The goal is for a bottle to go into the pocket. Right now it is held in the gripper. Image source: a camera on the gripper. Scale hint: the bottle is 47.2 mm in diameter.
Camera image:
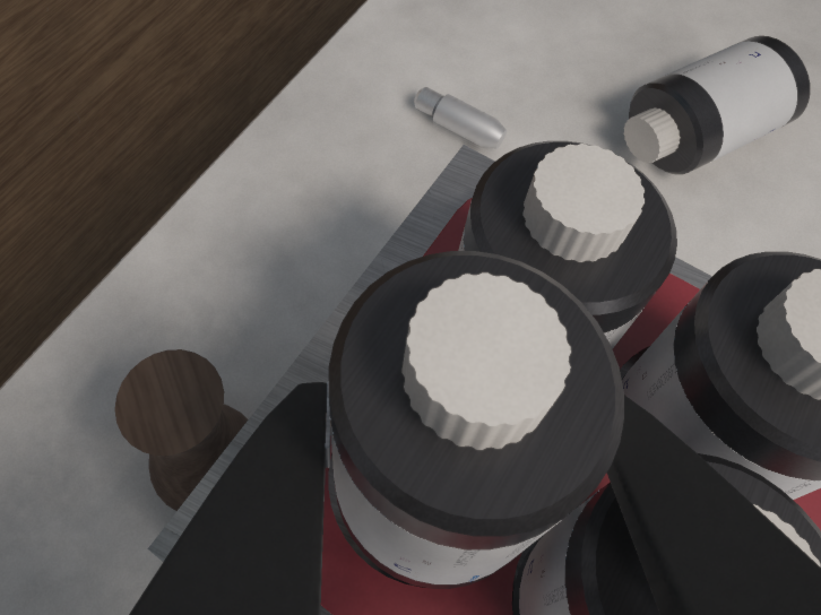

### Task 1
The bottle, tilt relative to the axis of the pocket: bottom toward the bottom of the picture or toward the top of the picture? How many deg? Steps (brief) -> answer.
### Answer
Bottom at (433,479)
50 mm back along its center line: (460,414)
If it were straight, that would be at (460,414)
The difference has a component of 0.0 px toward the top of the picture
At about 5.48 px/mm, that's 0.0 / 5.48 = 0.0 mm
Its upper end leans asin(0.0 / 50) = 0° that way
Answer: 0°
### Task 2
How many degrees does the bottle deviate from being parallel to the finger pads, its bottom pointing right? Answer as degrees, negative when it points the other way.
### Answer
0
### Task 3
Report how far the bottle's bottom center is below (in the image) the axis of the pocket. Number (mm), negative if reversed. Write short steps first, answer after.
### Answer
Bottom at (433,479), pocket at (426,478)
Gap along the axis ≈ 19.2 mm
Pushed straight in, it lands at (426,496)
Its miss has a component of 18.1 px toward the bottom of the picture
Scale that way ≈ 4.01 px/mm
Offset = 18.1 / 4.01 = 4.5 mm
Answer: 4.5
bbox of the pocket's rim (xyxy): [328, 384, 524, 587]
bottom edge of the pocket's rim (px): (432,587)
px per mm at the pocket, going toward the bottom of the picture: 4.0
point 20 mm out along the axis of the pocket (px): (433,459)
